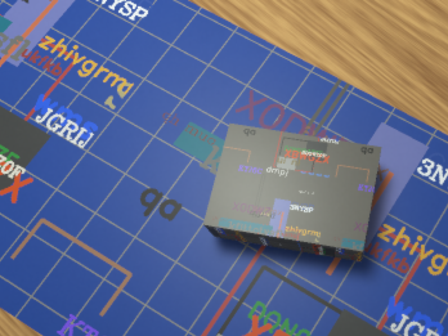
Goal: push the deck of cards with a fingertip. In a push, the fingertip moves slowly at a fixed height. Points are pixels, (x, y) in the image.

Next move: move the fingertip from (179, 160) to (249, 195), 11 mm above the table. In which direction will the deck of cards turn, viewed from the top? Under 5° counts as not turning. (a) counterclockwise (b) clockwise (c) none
a
